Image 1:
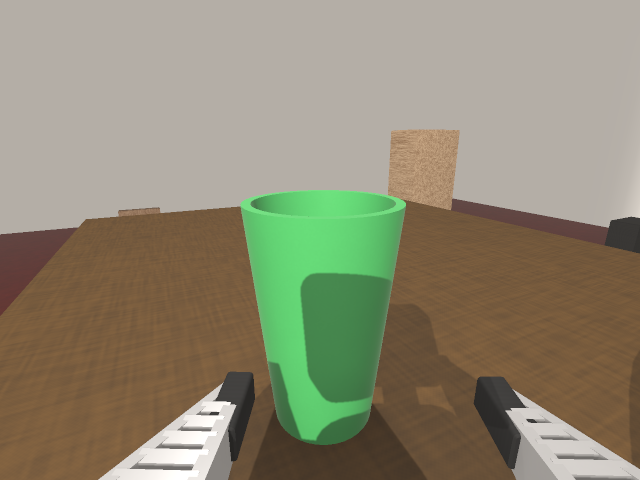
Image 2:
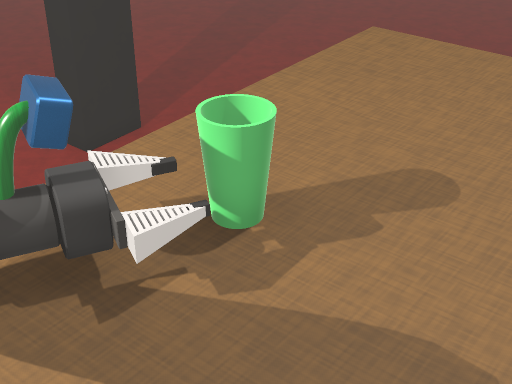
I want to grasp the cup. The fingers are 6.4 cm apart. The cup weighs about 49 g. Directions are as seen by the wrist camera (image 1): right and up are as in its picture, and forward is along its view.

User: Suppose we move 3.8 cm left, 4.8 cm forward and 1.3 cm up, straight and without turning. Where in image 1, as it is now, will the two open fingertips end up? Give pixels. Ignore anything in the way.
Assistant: [190, 308] and [335, 310]

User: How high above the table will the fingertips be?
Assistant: 4.4 cm

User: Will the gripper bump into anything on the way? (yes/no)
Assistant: yes

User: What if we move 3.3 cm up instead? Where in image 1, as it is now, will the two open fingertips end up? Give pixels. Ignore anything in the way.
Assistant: [254, 273] and [474, 275]

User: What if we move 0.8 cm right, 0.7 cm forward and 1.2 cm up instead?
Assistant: [285, 339] and [491, 342]

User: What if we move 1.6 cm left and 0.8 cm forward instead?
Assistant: [208, 374] and [410, 378]
